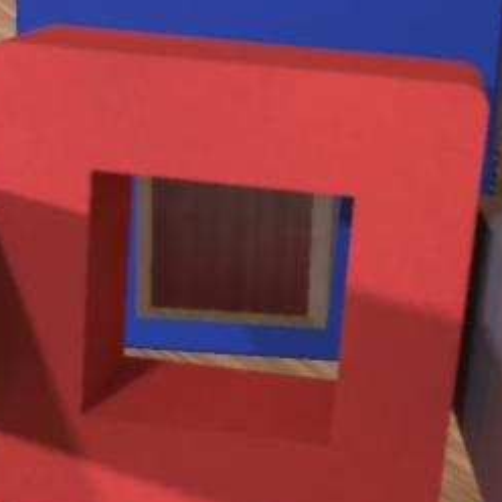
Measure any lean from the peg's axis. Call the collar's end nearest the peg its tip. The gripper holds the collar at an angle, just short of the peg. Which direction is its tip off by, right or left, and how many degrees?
Right, 3 degrees

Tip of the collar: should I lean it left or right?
Left.

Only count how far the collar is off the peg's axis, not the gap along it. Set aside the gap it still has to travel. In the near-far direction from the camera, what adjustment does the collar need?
Move it farther from the camera.

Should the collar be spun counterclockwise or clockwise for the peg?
Counterclockwise

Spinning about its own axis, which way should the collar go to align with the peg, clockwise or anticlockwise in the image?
It should go anticlockwise.

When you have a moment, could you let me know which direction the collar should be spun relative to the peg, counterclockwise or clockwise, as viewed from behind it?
Counterclockwise

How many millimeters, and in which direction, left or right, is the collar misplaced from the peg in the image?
2 mm, right
